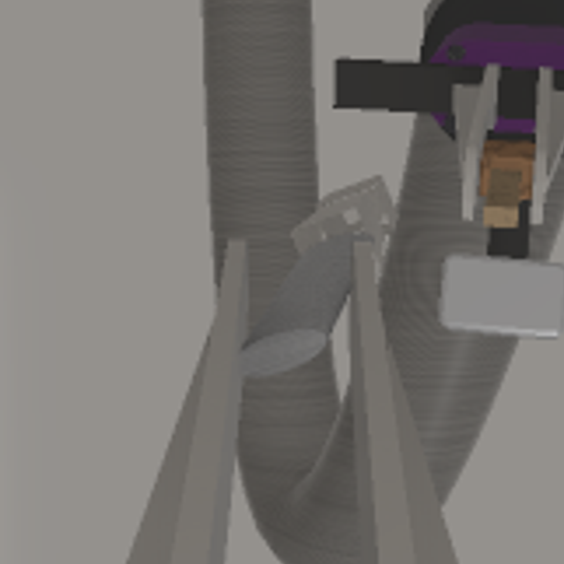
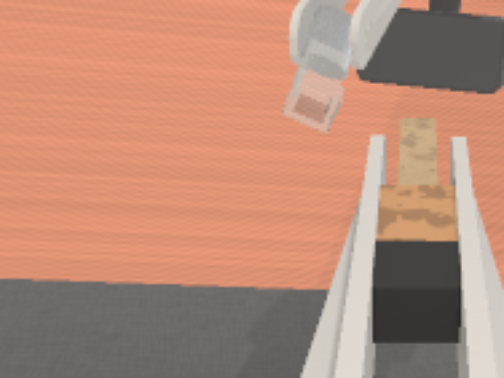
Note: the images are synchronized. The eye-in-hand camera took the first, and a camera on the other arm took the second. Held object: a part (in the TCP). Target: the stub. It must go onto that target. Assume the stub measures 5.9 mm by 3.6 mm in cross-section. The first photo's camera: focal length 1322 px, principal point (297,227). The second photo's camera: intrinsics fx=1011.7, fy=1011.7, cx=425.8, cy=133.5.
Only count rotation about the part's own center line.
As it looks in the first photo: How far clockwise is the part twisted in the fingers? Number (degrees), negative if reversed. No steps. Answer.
-24
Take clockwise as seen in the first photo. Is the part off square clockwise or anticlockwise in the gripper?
Anticlockwise
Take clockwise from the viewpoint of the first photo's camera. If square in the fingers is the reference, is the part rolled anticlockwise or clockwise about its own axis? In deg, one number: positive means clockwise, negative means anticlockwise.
-24
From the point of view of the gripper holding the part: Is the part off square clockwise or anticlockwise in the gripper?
Anticlockwise
